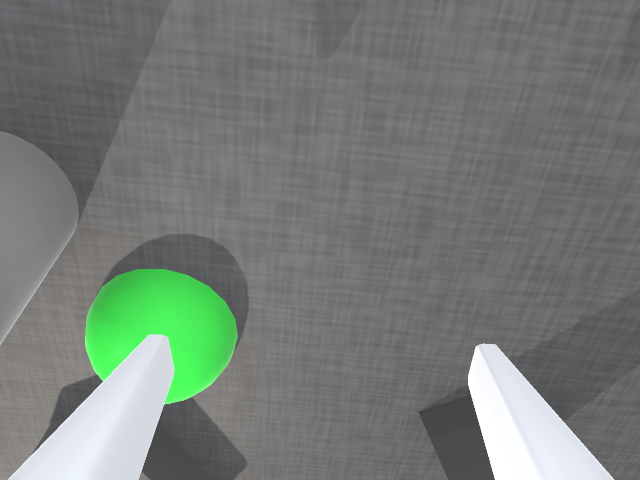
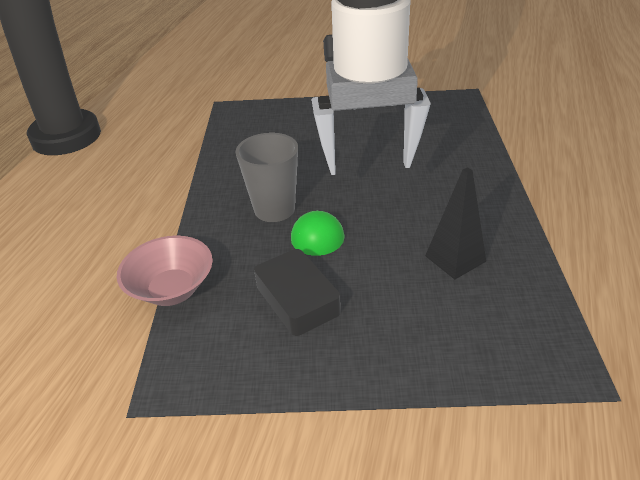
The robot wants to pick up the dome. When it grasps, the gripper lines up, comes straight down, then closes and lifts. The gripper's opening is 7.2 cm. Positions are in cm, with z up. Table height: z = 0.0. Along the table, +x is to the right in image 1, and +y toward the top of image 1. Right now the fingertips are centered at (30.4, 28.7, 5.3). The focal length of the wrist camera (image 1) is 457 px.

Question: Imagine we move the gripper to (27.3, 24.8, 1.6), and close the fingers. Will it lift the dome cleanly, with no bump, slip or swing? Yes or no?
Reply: No

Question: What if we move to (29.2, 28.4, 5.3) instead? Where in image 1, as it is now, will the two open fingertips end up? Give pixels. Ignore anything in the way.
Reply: (126, 362) and (421, 371)

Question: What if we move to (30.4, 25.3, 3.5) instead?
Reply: (206, 393) and (437, 400)

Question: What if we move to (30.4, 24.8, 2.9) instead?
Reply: (212, 392) and (432, 398)

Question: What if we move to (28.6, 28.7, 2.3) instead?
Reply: (142, 280) and (384, 287)

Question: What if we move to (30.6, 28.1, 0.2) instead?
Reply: (226, 261) and (436, 267)

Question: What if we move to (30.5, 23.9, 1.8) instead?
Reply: (226, 383) and (426, 389)

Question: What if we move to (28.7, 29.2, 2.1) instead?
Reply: (143, 264) and (387, 270)

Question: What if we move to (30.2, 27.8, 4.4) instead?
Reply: (181, 356) and (449, 363)
